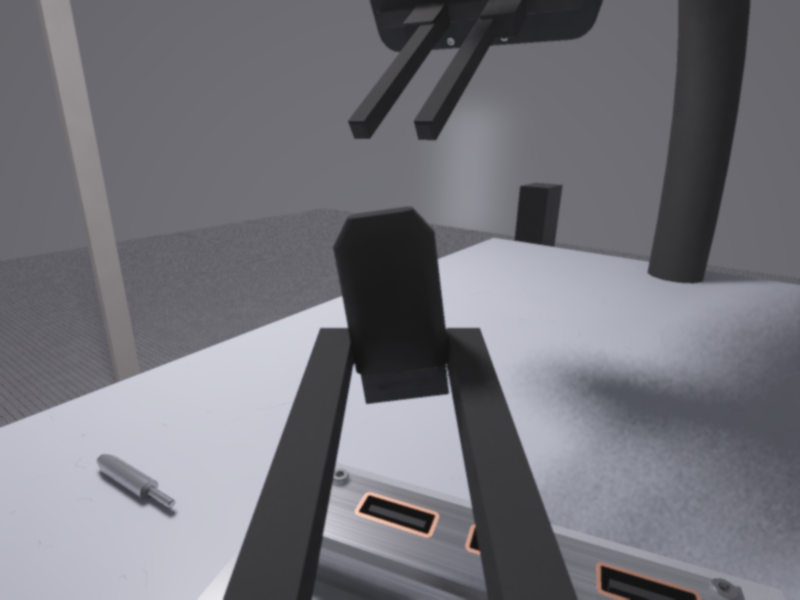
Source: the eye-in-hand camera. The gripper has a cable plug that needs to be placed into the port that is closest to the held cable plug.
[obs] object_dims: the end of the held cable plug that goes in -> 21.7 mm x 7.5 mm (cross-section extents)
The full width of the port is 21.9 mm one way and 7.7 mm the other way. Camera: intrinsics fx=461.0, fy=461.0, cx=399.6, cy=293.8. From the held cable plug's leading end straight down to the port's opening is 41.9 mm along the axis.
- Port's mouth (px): (396, 513)
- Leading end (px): (407, 392)
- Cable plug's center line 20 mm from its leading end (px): (396, 321)
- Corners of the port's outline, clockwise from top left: (368, 494), (436, 515), (428, 535), (357, 512)
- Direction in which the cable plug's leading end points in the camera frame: [0.14, 0.95, 0.29]
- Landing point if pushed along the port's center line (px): (403, 517)
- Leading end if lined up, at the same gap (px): (399, 389)

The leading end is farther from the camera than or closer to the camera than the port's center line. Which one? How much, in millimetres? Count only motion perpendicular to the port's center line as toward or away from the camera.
2 mm closer

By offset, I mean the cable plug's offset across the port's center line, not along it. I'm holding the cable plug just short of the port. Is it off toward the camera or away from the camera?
It's off toward the camera.

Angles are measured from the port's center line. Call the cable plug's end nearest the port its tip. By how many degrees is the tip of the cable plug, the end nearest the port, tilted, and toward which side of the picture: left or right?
9.0° to the right

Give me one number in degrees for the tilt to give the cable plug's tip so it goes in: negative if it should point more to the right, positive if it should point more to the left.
+9.0°

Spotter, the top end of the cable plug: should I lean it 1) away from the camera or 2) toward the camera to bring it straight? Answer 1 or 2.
2

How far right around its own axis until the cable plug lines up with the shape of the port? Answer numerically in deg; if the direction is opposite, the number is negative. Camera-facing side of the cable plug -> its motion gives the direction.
-20.8

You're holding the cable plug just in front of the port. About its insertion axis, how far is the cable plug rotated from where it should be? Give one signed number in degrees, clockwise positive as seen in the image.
-20.8°
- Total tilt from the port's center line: 9.2 deg
